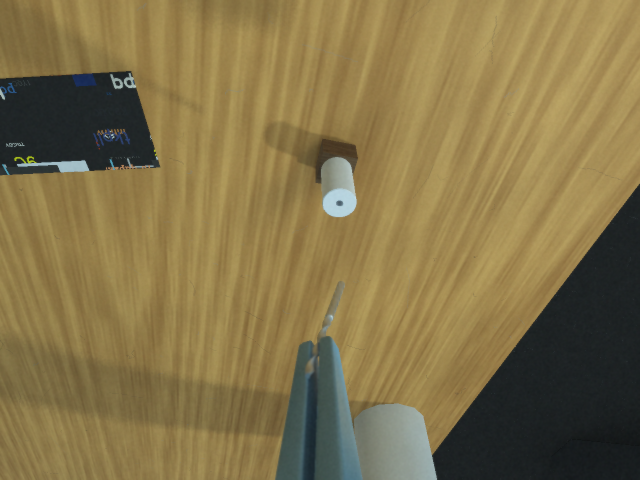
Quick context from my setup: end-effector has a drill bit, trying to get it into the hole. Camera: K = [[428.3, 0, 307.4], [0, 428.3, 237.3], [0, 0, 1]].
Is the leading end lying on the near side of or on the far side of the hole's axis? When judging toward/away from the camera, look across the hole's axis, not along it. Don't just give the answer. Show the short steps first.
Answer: Leading end at [341, 283], hole at [339, 203]
Gap along the axis ≈ 54.7 mm
Pushed straight in, it lands at [335, 205]
Its miss has a component of 2.0 px to the far side
Scale that way ≈ 1.69 px/mm
Offset = 2.0 / 1.69 = 1.2 mm
Final answer: far side
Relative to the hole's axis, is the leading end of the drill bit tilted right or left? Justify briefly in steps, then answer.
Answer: Leading end at [341, 283]
50 mm back along its center line: [309, 370]
If it were straight, that would be at [350, 400]
The difference has a component of 37.5 px left
At about 3.38 px/mm, that's 37.5 / 3.38 = 11.1 mm
Its back end leans asin(11.1 / 50) = 13° that way, so its leading end points right
Final answer: right
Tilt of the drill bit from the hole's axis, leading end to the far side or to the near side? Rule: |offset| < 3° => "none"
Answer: far side
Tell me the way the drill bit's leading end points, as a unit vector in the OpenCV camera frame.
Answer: [0.25, -0.41, 0.88]
